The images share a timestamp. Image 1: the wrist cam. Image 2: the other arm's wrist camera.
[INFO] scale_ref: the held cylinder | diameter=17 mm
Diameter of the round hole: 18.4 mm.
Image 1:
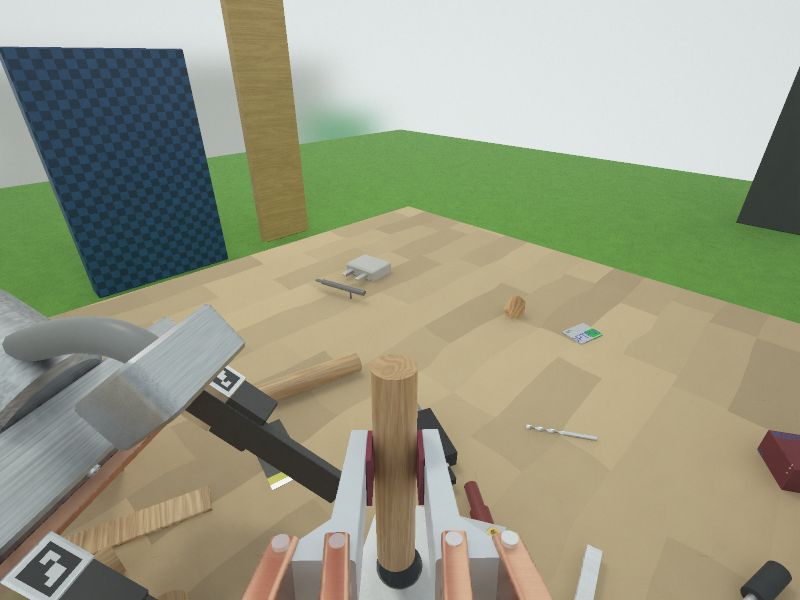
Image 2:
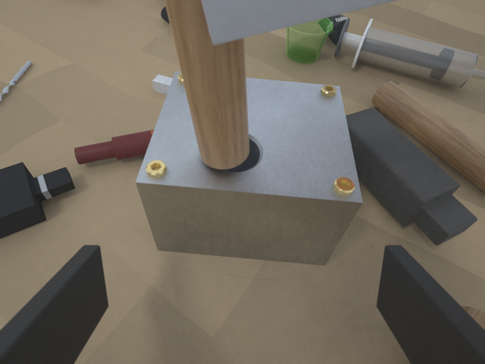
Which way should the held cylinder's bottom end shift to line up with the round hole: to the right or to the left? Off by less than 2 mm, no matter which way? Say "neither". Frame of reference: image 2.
Right

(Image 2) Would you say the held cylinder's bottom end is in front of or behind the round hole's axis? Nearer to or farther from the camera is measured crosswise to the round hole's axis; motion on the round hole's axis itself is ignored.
In front

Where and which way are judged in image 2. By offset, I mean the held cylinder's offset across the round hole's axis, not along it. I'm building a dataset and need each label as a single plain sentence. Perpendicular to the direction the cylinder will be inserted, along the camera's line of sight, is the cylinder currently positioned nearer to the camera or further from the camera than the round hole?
It is positioned nearer to the camera.

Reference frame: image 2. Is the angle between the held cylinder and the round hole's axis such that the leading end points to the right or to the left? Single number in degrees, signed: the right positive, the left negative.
6.0

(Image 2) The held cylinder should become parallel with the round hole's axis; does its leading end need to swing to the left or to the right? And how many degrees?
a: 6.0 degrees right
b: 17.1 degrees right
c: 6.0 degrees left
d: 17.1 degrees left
c
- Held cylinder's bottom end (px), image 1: (396, 553)
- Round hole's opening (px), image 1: (399, 564)
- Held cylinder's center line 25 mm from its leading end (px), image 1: (395, 513)
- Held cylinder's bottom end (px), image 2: (224, 150)
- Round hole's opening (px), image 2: (234, 150)
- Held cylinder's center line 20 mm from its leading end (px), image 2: (218, 103)
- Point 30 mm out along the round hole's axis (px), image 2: (238, 74)
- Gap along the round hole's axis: 2 mm
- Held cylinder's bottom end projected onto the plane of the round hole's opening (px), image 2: (224, 154)
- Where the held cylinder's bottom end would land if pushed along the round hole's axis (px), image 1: (396, 555)
